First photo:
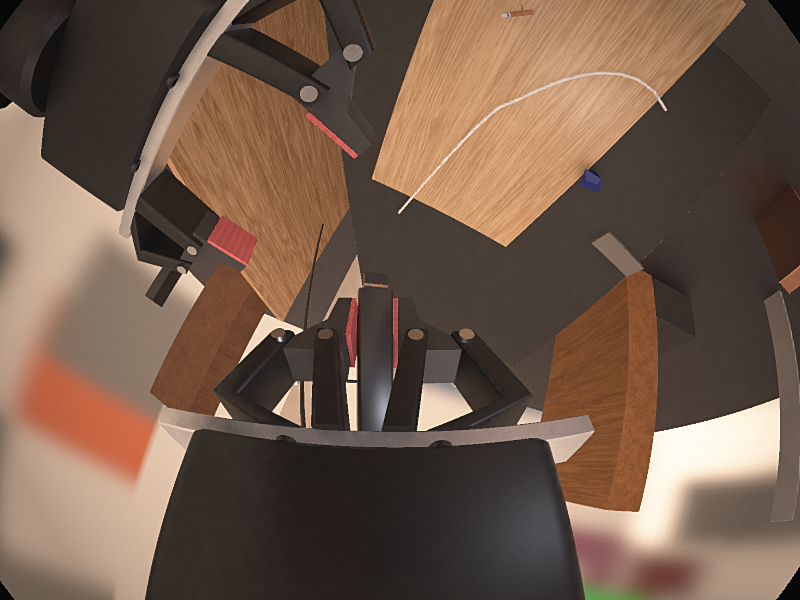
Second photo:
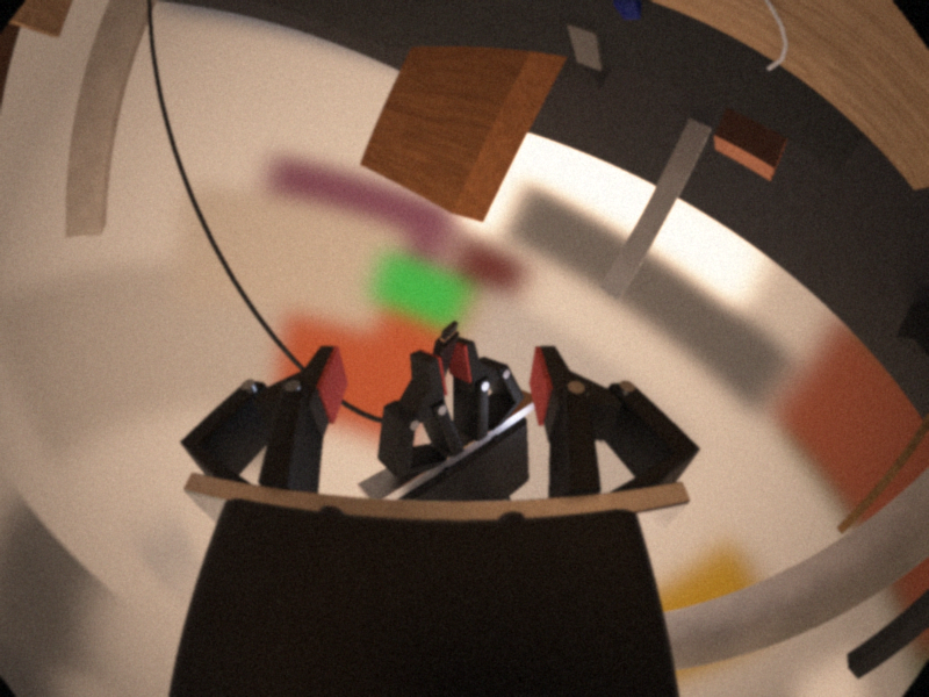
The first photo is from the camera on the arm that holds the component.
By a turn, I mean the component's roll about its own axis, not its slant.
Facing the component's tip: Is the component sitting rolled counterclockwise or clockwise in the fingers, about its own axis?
counterclockwise
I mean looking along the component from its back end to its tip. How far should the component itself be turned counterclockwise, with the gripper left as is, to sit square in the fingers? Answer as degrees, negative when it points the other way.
17
